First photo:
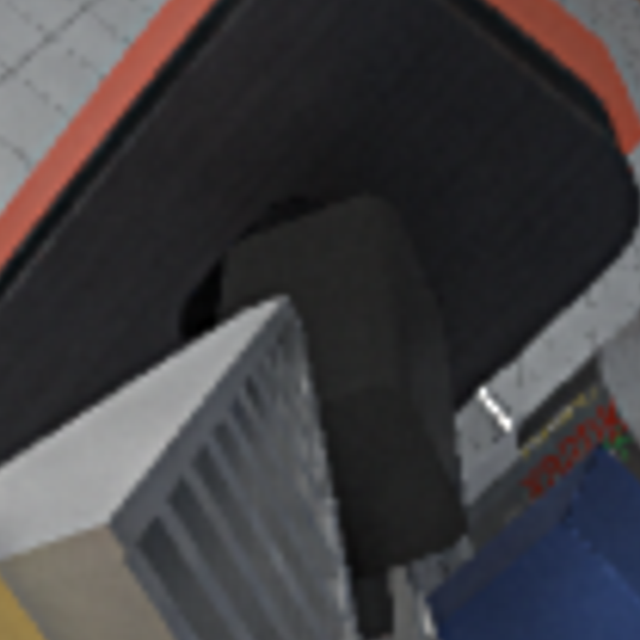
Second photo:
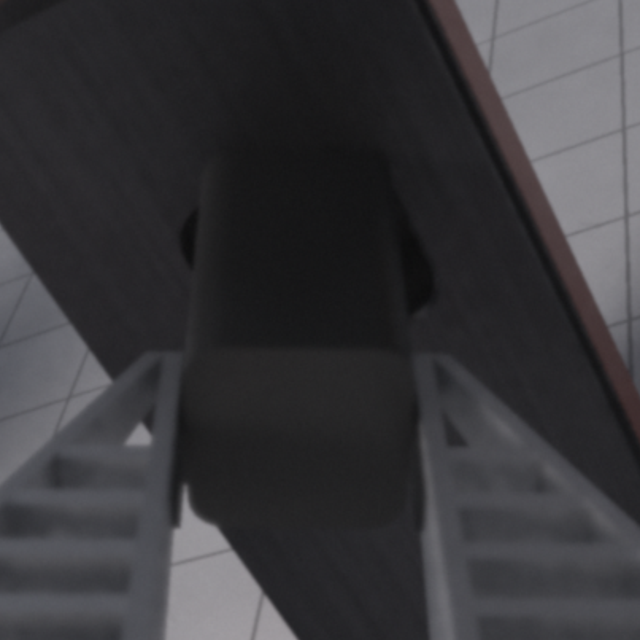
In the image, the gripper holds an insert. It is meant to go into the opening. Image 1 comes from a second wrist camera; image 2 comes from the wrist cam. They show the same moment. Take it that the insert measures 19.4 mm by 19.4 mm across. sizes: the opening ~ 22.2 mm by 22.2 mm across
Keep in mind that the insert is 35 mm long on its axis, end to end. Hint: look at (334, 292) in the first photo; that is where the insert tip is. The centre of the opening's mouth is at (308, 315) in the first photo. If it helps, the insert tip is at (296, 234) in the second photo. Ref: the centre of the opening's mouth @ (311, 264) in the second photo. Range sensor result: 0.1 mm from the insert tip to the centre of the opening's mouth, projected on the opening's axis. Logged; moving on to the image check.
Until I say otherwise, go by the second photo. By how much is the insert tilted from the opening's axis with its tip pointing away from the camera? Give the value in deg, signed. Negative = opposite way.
0
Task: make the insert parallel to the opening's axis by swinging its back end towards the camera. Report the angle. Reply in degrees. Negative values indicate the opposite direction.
0
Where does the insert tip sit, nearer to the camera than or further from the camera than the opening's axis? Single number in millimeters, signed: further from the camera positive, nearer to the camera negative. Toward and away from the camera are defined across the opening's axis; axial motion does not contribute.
-3.8
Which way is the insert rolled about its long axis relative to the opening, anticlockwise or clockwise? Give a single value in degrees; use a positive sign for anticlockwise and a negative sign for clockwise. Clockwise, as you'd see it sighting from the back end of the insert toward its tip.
-28
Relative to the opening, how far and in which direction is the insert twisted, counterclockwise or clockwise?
It's twisted 28° clockwise.
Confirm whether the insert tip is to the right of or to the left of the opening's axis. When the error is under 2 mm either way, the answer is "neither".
neither
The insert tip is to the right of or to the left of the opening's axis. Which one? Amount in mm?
Left, 1.5 mm
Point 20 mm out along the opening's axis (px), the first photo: (306, 421)
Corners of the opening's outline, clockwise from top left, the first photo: (292, 186), (452, 303), (322, 432), (165, 328)
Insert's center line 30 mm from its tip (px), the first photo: (337, 459)
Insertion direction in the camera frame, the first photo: [0.01, -0.59, 0.80]
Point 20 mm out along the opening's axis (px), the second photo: (313, 373)
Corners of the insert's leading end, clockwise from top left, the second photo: (201, 149), (394, 151), (385, 313), (206, 312)
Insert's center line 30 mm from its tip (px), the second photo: (297, 405)
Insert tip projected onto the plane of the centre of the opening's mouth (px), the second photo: (296, 233)
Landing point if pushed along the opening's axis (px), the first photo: (334, 291)
